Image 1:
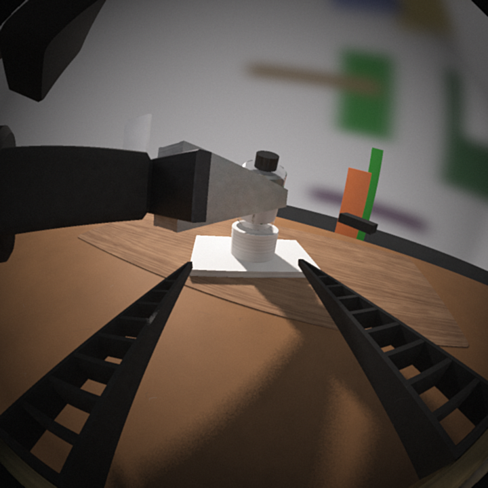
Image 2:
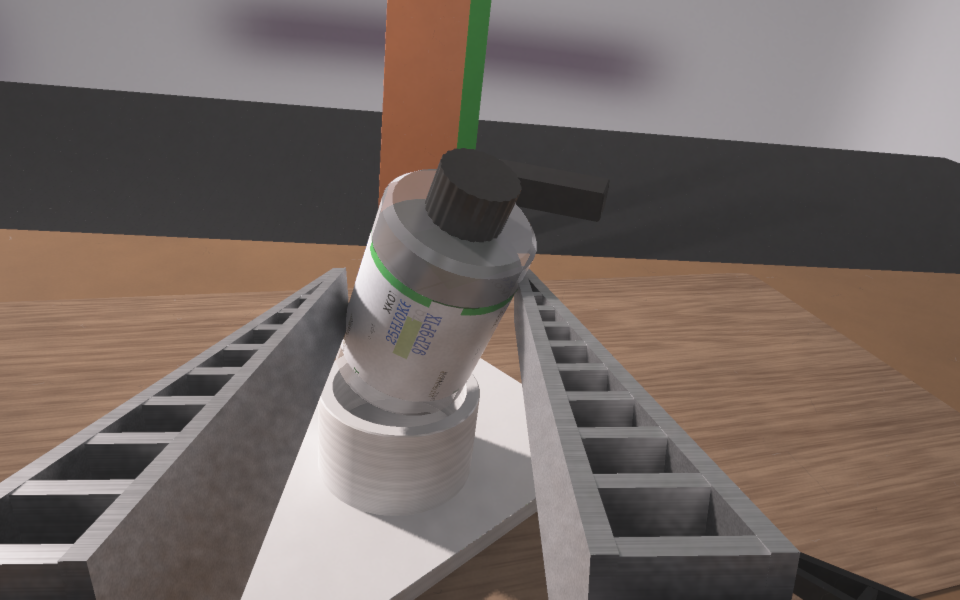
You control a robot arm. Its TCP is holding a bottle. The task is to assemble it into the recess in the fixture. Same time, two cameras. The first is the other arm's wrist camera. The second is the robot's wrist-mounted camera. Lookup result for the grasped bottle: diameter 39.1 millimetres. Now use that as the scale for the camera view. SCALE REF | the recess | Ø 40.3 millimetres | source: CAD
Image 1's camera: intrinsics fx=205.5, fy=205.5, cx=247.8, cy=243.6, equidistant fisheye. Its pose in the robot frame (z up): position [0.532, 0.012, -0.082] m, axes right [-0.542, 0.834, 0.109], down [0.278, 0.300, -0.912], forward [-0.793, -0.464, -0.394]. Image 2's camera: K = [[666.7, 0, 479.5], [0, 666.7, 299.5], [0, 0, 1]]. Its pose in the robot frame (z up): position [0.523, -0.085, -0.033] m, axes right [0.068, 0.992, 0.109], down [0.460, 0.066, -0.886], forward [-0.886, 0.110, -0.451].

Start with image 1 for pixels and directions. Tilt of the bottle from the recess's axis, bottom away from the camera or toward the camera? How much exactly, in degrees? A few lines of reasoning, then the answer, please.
If it were straight, the bottle would be seen about 74° from end-on
It's seen about 53° from end-on
Its rear end leans 74 - 53 = 21° toward the camera, so its bottom points away from the camera
Answer: 21° away
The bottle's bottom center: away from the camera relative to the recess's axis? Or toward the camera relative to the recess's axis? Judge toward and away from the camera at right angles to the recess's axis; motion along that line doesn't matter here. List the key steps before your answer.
Image 1: bottom at [255, 218], recess at [255, 227]
Image 2: bottom at [400, 363], recess at [400, 385]
Let g be the gap along the axis, d the offset away from image 1's camera, and s the offset to the right in image 1
s ≈ -1.4 mm
In image 1 it looks 8.1 mm out along the axis: 0.95 g + 0.31 d = 8.1
In image 2 it looks -0.3 mm across the axis (right is positive): -0.48 d + 0.87 s = -0.3
Solving: g = 9.2 mm, d = -1.9 mm
Answer: toward
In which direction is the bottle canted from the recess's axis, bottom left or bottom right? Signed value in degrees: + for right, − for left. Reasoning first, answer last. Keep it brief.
Bottom at [255, 218]
50 mm back along its center line: [264, 174]
If it were straight, that would be at [261, 169]
The difference has a component of 3.1 px right
At about 1.09 px/mm, that's 3.1 / 1.09 = 2.8 mm
Its rear end leans asin(2.8 / 50) = 3° that way, so its bottom points left
Answer: -3
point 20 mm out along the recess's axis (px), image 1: [258, 208]
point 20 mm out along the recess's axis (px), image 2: [404, 327]
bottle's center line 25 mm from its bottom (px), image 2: [425, 305]
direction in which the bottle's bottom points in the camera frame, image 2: [-0.34, 0.68, 0.65]
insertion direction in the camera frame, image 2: [-0.11, 0.89, 0.45]
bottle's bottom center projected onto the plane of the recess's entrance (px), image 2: [399, 389]
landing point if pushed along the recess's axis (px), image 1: [254, 227]
